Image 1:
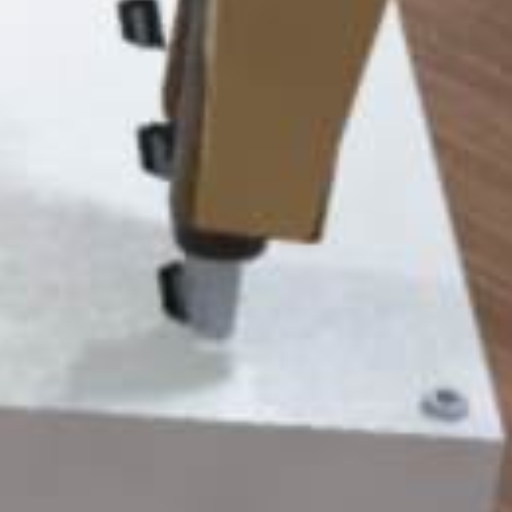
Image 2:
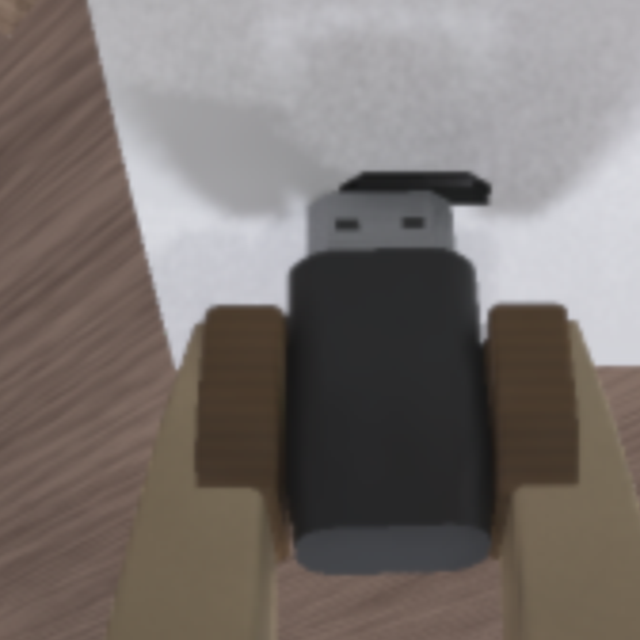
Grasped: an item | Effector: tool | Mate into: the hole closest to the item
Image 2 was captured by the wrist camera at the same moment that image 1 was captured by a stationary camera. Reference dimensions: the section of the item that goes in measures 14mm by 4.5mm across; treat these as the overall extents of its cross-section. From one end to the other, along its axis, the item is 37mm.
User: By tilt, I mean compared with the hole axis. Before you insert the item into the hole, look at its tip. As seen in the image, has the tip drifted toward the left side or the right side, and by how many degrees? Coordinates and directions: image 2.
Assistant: The left side, 2 degrees
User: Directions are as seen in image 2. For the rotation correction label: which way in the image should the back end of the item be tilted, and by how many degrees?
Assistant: Left, 2°
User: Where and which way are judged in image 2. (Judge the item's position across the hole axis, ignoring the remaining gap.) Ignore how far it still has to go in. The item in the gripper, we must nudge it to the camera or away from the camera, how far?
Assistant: To the camera, 2.0 mm.
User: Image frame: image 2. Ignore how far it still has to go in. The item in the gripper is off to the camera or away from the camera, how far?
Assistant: Away from the camera, 2.0 mm.
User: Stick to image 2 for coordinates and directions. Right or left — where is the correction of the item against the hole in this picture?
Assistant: Right
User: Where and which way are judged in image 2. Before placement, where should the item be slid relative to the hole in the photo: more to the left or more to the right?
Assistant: It should be slid more to the right.
